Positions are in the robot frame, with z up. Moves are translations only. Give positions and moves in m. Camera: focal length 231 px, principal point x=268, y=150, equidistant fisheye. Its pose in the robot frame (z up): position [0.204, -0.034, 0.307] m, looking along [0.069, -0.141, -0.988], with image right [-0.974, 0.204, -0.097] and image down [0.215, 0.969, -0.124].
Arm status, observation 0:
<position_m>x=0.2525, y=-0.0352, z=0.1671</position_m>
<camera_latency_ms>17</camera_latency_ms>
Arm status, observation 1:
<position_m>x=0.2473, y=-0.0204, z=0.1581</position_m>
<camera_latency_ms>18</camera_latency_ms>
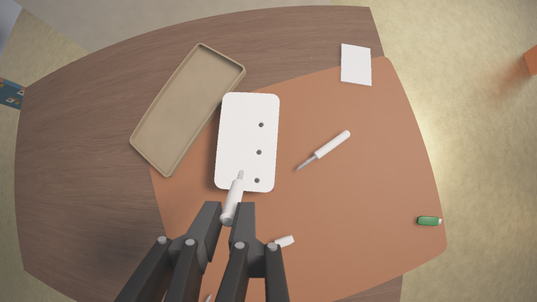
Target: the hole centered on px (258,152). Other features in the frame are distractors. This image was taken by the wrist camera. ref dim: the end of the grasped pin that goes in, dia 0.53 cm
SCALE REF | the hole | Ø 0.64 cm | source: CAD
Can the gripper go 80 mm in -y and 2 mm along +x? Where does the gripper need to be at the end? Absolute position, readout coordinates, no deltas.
x=0.2493, y=-0.1004, z=0.1581
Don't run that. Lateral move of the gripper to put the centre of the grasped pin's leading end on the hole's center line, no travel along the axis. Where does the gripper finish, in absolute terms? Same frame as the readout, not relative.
x=0.2312, y=-0.0416, z=0.1574
